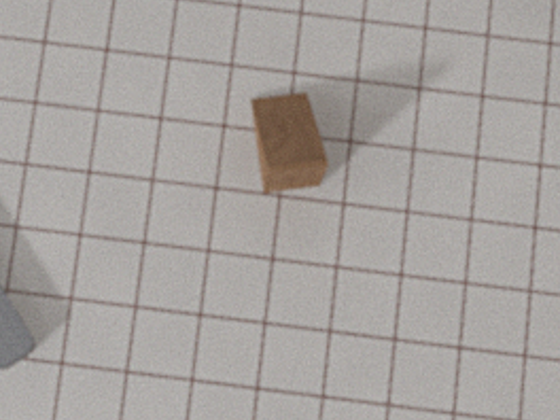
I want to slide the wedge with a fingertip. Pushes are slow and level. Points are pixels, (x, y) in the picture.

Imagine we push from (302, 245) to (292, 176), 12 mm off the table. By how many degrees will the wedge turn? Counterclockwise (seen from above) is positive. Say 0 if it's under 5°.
0

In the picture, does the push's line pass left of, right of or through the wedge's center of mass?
Through it

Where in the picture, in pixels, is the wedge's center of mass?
(289, 148)

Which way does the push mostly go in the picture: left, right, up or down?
up
